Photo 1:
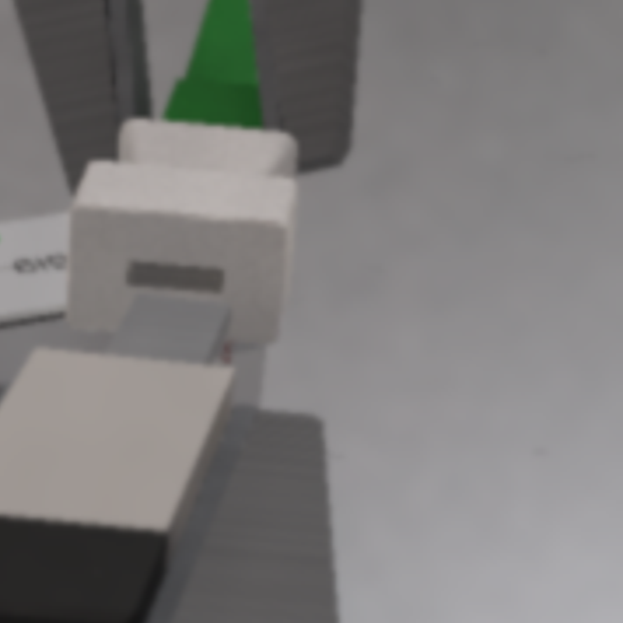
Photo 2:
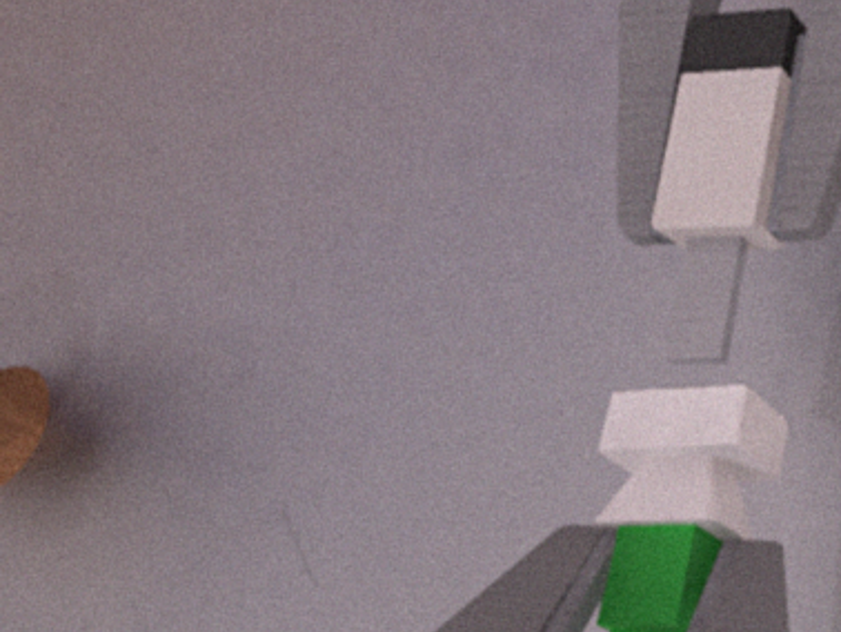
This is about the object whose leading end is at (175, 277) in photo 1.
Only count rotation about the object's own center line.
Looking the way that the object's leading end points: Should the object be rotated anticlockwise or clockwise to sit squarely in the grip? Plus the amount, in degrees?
Clockwise, 21°

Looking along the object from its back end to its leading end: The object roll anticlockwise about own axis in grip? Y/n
Yes

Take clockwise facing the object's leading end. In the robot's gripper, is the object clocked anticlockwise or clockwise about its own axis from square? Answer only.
Clockwise

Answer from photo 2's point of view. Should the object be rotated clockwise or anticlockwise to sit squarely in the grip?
Clockwise
